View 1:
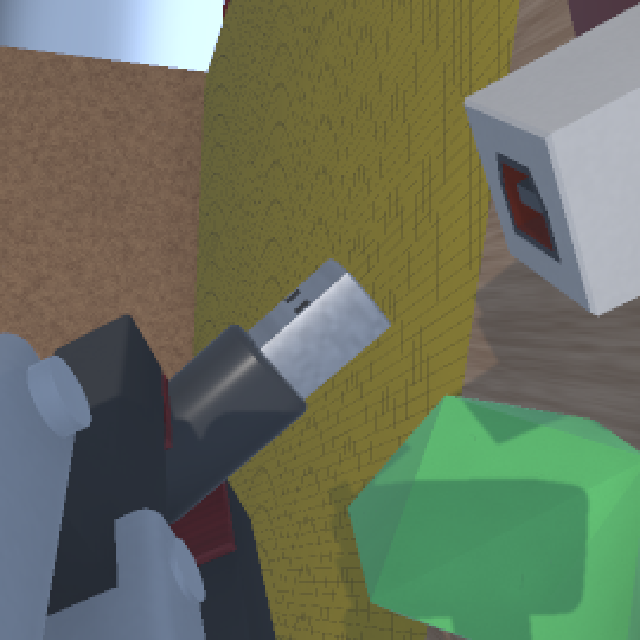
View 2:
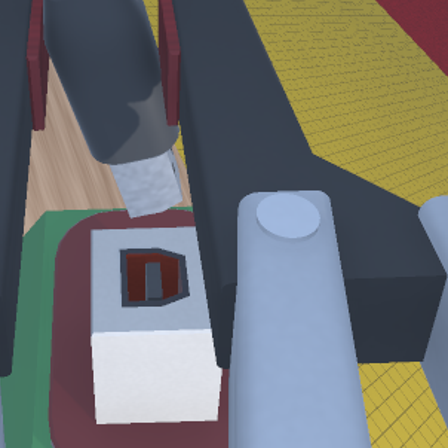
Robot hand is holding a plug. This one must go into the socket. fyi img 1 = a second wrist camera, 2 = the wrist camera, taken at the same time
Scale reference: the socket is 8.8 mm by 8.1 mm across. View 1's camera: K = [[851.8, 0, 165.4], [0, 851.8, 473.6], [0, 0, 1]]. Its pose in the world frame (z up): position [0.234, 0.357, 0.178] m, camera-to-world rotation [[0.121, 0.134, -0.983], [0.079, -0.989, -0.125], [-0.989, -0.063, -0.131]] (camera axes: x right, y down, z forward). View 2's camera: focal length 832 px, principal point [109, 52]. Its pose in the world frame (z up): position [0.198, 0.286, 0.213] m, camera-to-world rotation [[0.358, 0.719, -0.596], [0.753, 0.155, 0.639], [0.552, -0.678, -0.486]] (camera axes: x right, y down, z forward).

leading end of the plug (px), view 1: [359, 288]
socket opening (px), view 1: [524, 204]
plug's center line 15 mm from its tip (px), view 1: [251, 382]
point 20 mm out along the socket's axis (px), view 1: [343, 297]
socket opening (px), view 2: [154, 276]
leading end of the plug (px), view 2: [155, 190]
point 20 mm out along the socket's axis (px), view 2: [155, 181]
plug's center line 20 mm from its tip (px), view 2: [118, 89]
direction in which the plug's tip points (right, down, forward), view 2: [0.26, 0.72, 0.65]
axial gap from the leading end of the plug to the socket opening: 18.1 mm
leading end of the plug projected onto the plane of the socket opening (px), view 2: [154, 275]
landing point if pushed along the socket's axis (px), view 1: [524, 204]
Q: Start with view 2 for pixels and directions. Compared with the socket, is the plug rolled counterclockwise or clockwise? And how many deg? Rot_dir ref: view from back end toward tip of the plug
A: 0°
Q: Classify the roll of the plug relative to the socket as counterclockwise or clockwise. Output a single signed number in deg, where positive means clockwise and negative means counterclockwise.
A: 0
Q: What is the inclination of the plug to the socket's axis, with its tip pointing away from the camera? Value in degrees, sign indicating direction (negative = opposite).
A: +6
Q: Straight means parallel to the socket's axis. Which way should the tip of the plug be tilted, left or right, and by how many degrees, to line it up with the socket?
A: Left, 13 degrees
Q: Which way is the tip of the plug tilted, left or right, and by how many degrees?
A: Right, 13 degrees
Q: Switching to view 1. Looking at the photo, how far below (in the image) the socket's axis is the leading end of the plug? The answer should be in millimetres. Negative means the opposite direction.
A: 0.0
